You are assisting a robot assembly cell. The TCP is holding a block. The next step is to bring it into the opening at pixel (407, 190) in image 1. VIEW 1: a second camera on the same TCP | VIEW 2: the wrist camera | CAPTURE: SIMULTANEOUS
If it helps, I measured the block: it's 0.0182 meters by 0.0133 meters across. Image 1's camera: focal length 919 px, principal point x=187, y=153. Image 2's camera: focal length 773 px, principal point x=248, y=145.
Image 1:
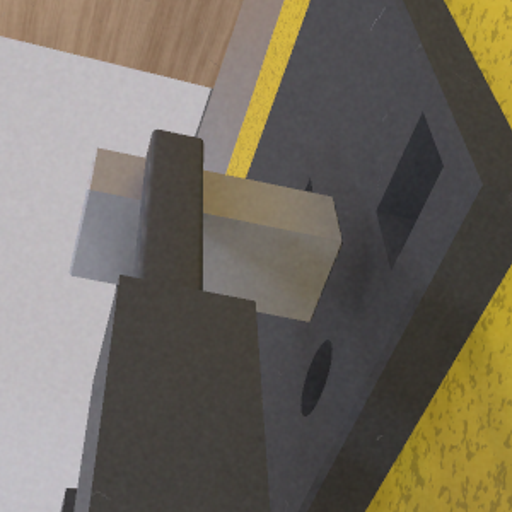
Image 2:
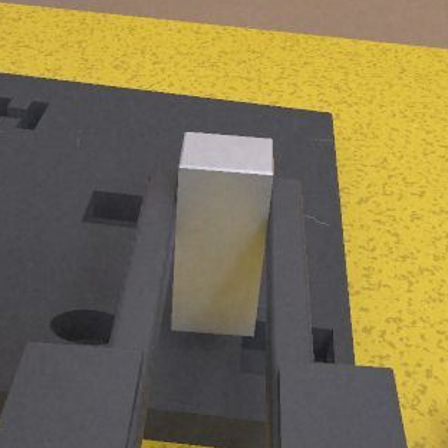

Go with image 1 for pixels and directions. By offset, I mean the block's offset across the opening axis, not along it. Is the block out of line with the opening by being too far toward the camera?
No
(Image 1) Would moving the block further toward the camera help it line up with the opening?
Yes
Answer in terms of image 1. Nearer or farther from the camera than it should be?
farther
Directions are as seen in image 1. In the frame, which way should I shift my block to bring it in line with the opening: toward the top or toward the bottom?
top
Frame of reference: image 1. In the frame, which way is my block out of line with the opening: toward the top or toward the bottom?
bottom
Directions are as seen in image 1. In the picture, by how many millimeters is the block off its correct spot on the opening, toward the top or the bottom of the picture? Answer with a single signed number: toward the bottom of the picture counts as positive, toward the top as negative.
+15 mm
